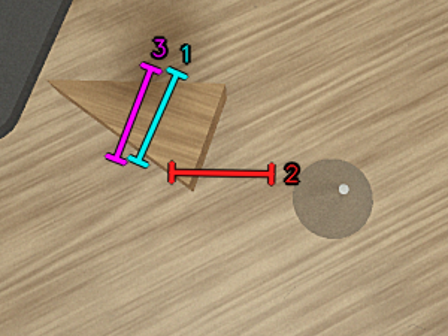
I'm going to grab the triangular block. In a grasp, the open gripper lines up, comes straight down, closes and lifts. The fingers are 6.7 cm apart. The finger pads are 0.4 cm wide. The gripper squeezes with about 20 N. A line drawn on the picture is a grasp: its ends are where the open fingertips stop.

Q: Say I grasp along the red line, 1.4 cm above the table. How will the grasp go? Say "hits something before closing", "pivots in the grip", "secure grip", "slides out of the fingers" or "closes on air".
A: hits something before closing
